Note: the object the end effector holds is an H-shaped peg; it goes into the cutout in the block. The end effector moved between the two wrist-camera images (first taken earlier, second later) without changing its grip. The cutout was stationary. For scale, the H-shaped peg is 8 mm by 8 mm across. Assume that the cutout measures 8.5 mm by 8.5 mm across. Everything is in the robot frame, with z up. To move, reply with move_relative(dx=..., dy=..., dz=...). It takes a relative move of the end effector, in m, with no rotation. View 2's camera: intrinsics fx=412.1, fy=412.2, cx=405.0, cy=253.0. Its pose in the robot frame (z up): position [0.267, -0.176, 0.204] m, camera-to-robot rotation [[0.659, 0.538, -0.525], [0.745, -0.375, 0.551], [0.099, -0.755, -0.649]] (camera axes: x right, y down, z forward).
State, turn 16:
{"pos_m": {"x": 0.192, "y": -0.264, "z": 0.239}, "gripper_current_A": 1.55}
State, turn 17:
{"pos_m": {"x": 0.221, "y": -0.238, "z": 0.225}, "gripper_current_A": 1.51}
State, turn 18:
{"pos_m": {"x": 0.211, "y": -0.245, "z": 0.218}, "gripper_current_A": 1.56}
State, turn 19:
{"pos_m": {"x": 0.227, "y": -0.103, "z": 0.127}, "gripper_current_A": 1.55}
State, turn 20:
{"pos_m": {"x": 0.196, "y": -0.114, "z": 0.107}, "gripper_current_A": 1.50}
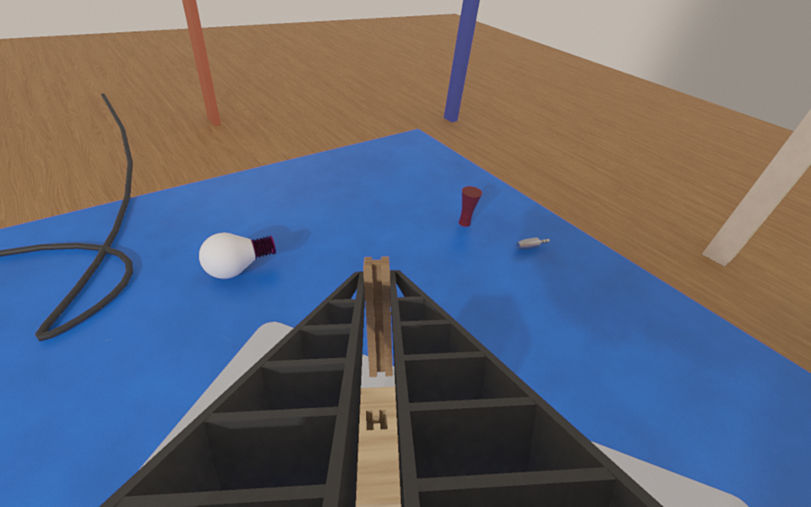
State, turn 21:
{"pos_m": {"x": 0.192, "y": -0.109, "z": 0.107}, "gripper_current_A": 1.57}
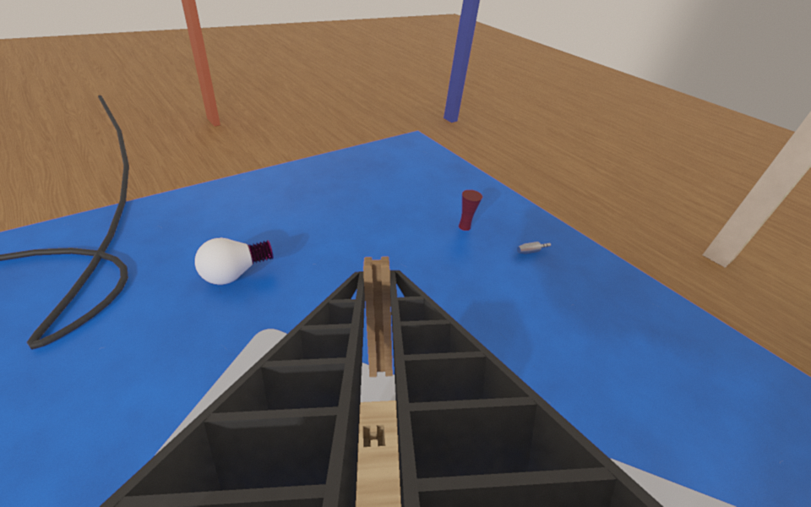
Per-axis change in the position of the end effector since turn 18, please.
{"x": -0.019, "y": 0.136, "z": -0.111}
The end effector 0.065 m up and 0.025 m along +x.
move_relative(dx=0.025, dy=0.000, dz=0.065)
